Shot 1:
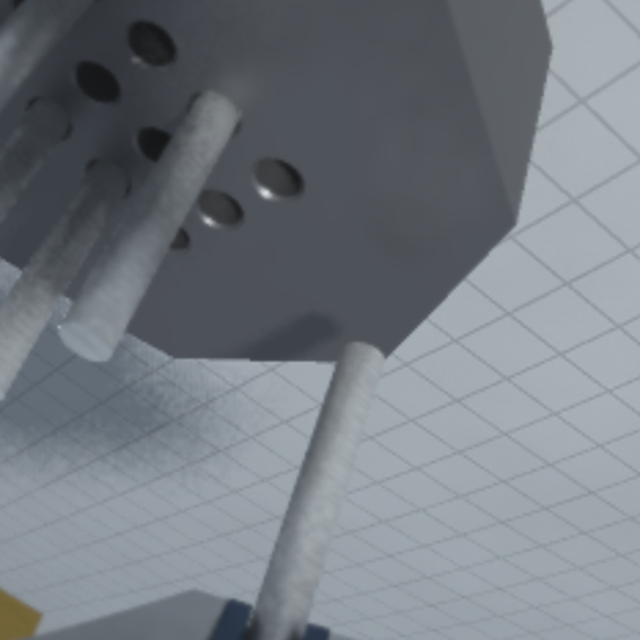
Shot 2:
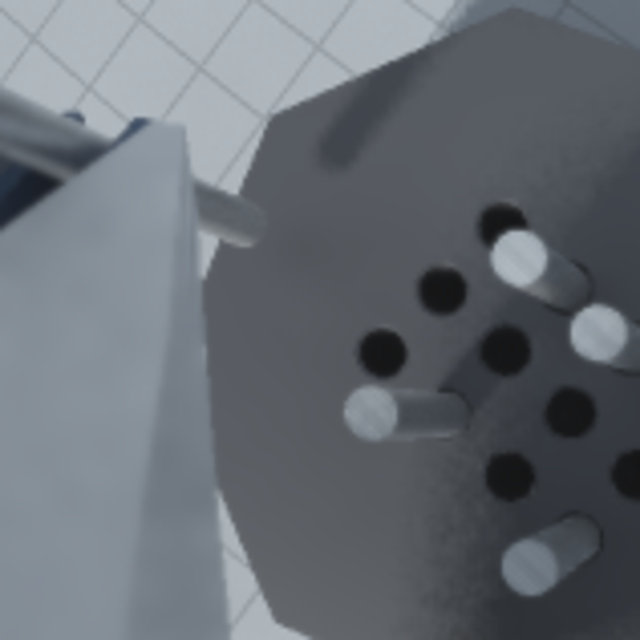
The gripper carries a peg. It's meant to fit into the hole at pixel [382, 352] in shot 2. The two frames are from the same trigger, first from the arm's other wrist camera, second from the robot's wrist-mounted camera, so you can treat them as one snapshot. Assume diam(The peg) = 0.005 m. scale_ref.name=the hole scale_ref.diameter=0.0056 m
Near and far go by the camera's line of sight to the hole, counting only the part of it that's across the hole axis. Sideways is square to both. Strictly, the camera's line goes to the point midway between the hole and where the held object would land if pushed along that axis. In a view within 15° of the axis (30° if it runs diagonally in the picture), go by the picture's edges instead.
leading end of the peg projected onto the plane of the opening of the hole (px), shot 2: [274, 235]

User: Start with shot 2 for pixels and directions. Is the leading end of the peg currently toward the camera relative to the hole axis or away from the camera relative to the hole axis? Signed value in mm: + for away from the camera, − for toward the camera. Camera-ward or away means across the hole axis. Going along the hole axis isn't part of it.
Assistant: 16

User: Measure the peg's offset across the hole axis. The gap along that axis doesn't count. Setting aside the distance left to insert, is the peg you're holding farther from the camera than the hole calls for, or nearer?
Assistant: Farther

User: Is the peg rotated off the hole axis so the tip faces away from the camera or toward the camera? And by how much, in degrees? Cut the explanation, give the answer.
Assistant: 0°

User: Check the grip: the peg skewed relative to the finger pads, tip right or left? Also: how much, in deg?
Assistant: 0°
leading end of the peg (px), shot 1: [362, 356]
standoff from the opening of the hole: 10 mm
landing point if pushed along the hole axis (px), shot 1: [384, 289]
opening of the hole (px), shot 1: [277, 180]
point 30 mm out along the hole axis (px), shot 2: [300, 337]
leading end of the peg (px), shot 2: [245, 224]
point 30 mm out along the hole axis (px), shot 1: [173, 402]
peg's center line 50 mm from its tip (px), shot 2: [36, 137]

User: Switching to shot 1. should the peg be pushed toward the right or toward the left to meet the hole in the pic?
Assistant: toward the left

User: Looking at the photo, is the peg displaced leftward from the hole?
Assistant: No
